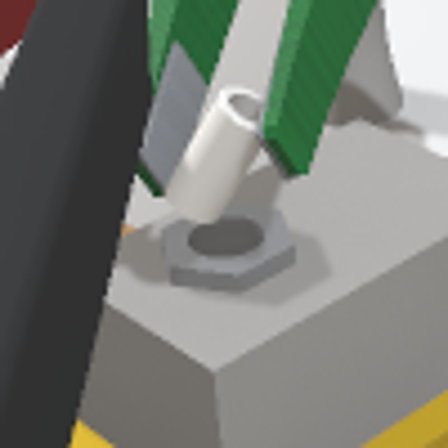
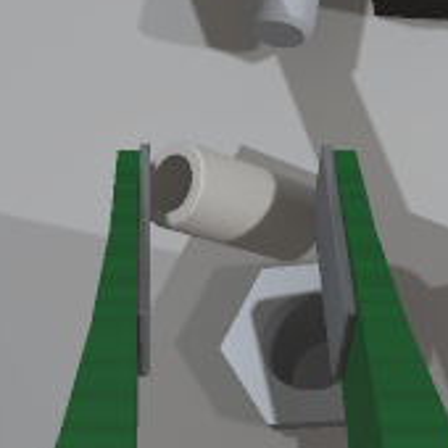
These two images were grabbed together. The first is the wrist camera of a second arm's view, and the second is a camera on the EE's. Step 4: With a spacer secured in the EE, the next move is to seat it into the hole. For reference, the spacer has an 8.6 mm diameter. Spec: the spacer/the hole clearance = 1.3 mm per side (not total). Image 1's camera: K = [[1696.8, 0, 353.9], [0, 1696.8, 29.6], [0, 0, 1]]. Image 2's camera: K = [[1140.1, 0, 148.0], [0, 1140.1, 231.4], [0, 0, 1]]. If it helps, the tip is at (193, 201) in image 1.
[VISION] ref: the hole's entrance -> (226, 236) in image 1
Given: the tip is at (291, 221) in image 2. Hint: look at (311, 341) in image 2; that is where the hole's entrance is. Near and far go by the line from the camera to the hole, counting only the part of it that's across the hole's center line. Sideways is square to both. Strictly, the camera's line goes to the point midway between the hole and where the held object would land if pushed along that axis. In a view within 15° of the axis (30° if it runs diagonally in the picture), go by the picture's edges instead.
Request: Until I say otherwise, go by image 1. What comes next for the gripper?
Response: Swing the spacer's top 30° to the left and 11° away from the viewer, pivoting on its tip. Move the spacer 4.2 mm to the right and 8.9 mm away from the viewer. Then slide it straight in.
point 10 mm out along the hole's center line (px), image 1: (220, 177)
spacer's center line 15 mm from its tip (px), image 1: (240, 121)
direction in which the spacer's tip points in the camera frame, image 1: [-0.47, 0.75, 0.47]
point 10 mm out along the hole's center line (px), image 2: (296, 315)
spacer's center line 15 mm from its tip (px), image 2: (189, 189)
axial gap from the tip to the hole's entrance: 11.8 mm
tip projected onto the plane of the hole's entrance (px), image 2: (308, 258)
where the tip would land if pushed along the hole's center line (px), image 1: (200, 273)
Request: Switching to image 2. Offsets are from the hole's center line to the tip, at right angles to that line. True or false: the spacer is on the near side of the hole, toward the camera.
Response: False
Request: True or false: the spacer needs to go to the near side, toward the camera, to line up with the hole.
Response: True
